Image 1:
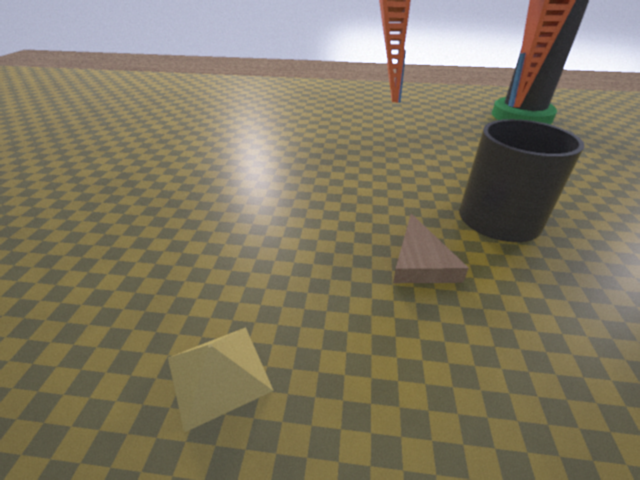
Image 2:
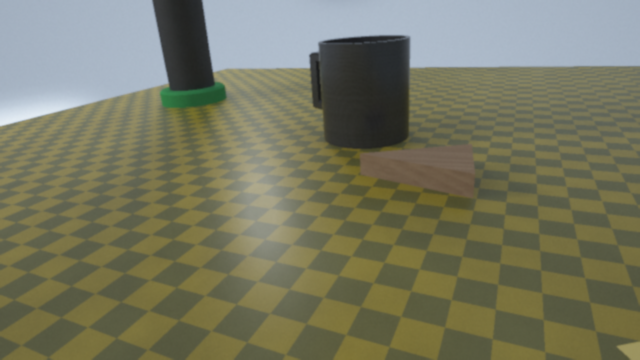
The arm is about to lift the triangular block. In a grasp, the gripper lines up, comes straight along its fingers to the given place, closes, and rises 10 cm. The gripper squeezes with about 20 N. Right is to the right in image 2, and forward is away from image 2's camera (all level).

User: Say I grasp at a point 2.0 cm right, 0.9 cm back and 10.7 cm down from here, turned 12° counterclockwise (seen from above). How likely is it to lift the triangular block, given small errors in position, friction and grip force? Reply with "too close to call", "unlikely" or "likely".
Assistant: too close to call
